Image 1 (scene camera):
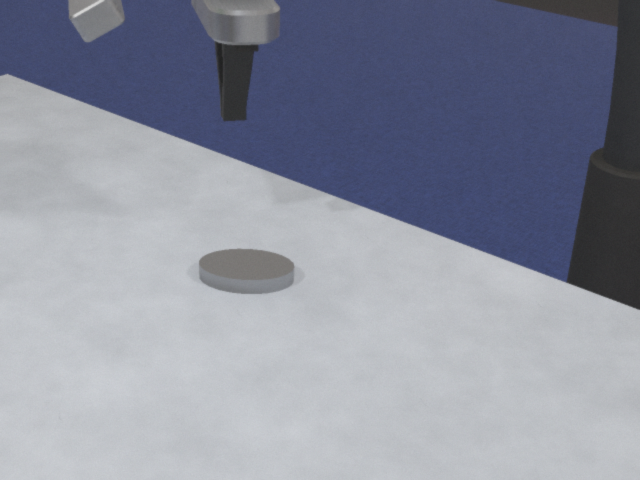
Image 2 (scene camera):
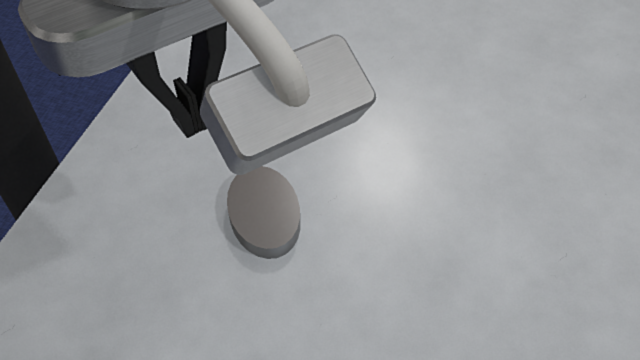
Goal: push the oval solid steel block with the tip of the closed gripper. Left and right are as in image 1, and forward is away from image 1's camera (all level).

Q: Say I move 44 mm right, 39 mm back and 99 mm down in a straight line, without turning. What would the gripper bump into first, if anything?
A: Nothing
